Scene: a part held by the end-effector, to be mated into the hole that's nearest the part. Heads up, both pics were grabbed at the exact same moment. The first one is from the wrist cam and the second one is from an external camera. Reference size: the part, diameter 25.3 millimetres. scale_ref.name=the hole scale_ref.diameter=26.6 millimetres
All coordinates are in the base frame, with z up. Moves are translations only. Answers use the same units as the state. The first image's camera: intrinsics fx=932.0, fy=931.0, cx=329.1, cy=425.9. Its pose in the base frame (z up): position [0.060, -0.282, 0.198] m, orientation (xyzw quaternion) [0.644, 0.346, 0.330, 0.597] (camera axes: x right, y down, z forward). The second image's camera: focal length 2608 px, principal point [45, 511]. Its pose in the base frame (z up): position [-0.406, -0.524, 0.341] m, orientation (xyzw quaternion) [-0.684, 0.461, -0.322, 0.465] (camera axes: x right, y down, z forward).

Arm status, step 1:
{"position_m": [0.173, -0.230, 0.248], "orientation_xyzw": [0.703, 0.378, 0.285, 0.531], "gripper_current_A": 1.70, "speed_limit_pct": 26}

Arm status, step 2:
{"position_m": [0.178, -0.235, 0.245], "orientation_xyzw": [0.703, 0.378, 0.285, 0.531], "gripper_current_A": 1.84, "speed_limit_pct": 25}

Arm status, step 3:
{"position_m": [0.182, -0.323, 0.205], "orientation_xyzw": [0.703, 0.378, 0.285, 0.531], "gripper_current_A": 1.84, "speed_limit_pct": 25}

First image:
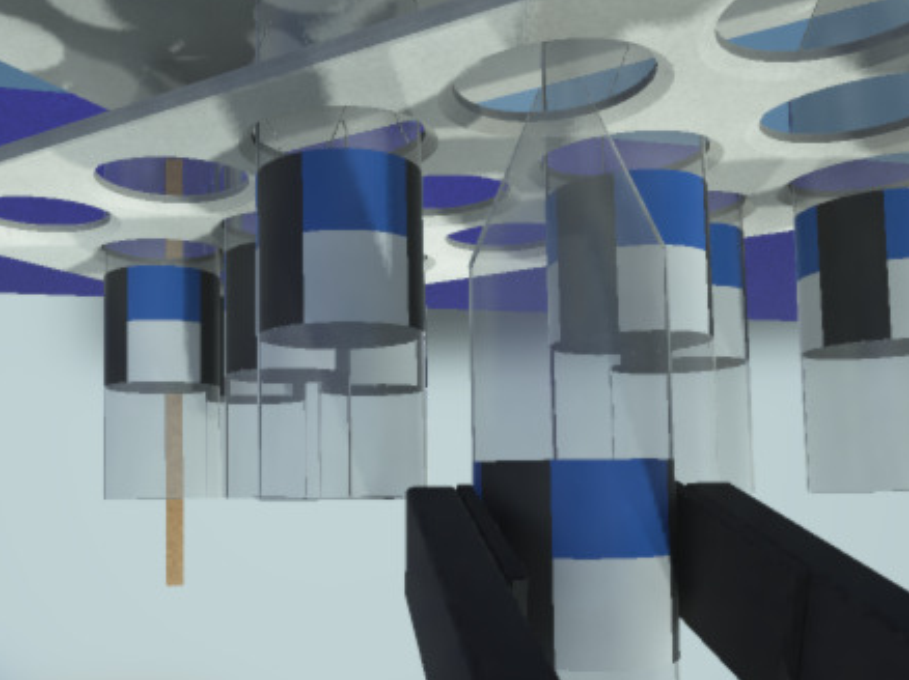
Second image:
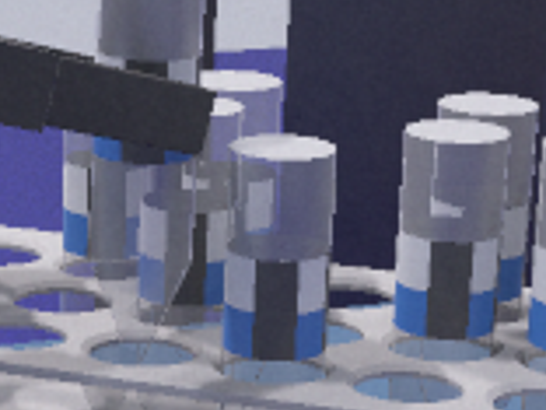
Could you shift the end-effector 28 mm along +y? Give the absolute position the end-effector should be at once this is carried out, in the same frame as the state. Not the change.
[0.182, -0.295, 0.205]
